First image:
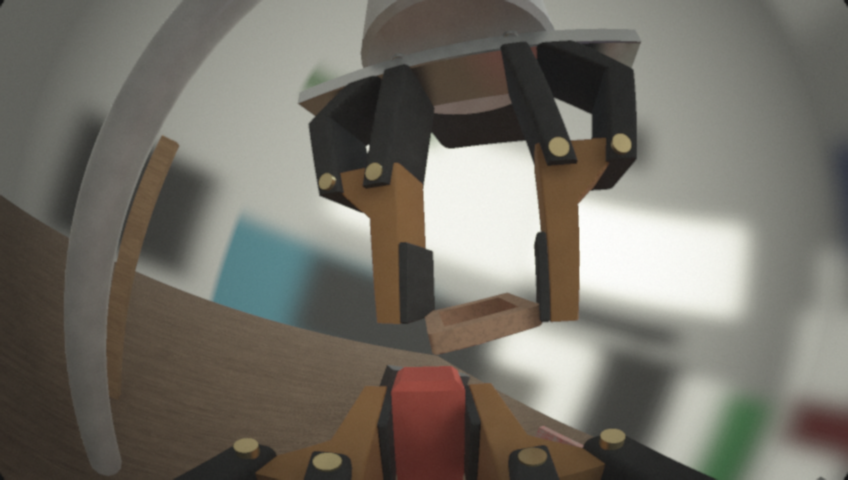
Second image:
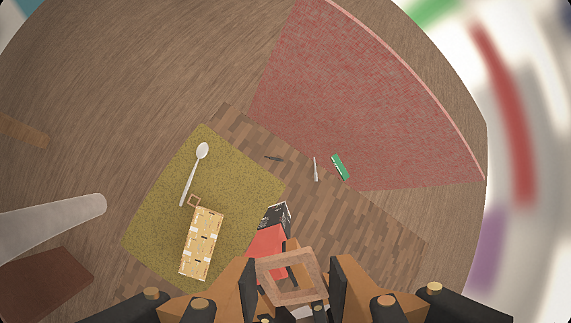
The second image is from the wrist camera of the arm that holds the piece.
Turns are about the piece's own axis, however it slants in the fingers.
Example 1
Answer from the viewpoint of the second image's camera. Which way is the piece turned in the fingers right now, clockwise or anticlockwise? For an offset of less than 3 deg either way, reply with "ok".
Anticlockwise

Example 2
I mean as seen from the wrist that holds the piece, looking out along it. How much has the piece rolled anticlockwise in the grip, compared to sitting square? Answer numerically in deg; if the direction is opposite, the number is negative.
21

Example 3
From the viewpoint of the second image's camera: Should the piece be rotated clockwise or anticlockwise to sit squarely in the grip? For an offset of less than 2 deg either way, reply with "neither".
Clockwise

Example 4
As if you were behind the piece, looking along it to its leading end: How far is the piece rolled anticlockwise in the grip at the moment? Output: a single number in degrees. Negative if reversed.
21
